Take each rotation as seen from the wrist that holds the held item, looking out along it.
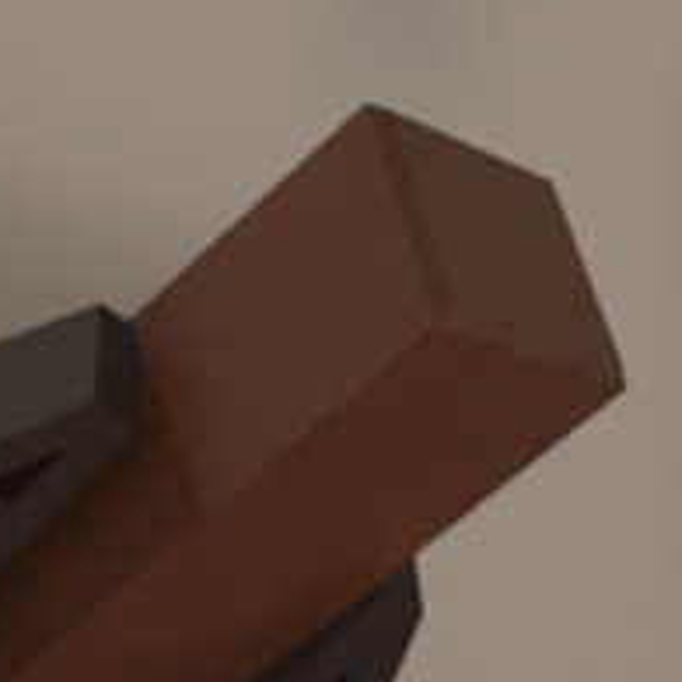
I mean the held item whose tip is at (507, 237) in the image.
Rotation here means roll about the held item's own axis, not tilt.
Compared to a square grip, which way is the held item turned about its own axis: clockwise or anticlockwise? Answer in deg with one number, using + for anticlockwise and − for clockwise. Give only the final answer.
-20
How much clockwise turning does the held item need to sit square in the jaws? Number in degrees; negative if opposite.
-20
